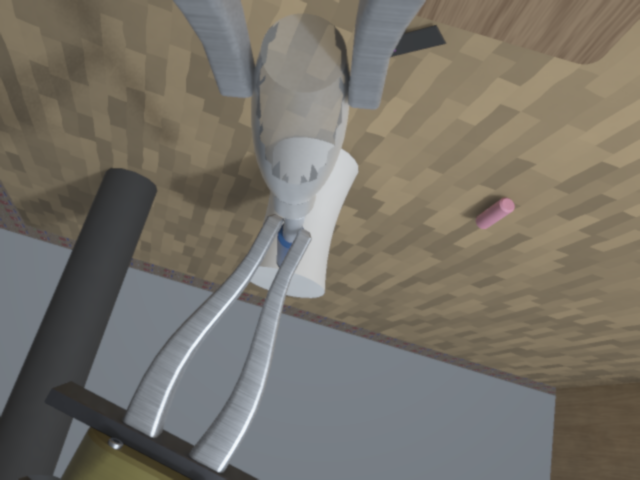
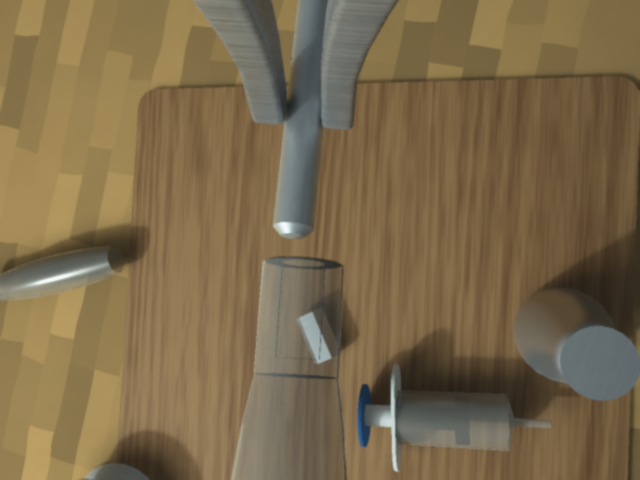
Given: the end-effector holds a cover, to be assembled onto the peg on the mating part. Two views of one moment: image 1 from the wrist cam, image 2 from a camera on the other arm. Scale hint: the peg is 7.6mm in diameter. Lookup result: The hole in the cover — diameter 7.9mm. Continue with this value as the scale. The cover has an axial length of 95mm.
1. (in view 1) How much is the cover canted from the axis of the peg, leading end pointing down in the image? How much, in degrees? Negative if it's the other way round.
2

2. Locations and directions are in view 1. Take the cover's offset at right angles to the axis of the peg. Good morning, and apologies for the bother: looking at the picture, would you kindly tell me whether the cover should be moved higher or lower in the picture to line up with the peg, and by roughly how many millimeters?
Lower, by 2.5 mm

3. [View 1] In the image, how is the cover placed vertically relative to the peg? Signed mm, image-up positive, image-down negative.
+2.5 mm

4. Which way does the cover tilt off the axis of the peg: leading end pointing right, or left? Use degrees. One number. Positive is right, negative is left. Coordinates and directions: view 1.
1

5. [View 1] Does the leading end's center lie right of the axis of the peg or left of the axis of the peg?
left

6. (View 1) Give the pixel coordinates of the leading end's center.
[293, 197]

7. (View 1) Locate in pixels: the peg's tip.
[296, 208]

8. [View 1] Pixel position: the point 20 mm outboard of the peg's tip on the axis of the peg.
[298, 195]

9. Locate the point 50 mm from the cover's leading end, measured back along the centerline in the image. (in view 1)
[297, 145]

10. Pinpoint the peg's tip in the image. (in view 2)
[292, 236]

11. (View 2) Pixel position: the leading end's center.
[303, 263]

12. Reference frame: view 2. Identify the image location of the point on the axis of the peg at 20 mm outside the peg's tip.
[281, 347]

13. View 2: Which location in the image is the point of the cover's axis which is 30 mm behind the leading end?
[292, 435]

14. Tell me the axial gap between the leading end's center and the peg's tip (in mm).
4.5 mm

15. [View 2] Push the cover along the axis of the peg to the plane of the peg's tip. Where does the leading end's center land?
[305, 239]

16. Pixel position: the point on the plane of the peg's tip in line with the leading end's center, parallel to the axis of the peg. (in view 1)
[292, 200]

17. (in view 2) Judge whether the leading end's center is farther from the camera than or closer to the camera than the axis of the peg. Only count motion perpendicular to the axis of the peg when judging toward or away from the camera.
farther

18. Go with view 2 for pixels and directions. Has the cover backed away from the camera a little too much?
Yes

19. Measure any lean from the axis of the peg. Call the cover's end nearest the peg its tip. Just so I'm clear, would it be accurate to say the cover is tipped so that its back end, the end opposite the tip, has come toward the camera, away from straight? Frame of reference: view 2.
No
